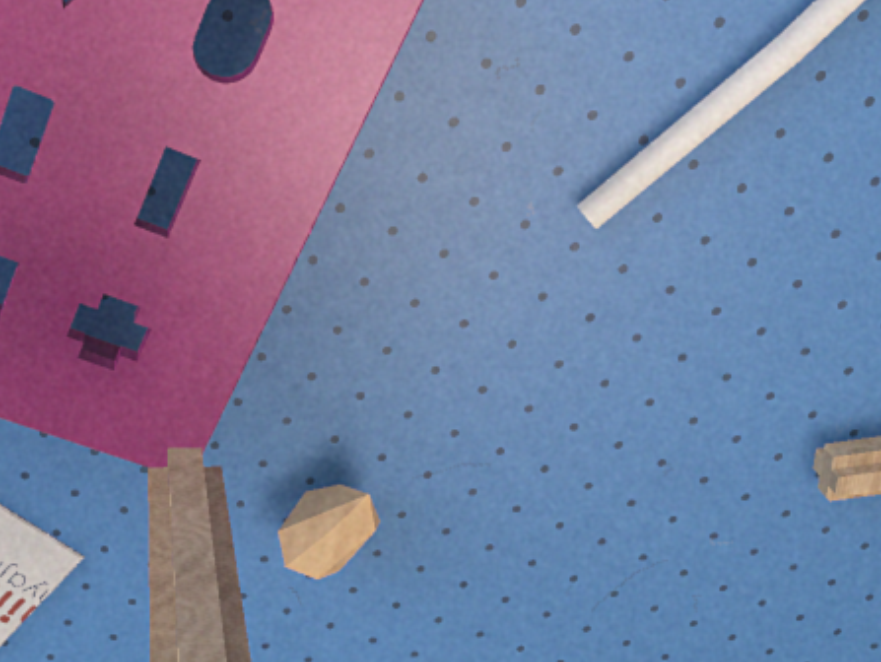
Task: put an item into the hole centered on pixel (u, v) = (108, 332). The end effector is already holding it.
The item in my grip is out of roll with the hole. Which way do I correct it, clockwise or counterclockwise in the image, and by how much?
Clockwise, by 23°.
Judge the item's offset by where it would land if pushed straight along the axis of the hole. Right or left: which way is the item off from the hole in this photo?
It's off to the right.
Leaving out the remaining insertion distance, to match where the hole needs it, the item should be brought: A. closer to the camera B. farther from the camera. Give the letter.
A
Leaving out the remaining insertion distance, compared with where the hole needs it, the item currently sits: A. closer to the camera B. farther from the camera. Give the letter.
B
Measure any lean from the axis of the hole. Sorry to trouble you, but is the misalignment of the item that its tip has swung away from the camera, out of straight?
Yes
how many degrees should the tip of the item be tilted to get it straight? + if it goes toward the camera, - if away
+9°
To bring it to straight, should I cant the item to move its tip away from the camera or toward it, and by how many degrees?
Tip toward the camera, 9°
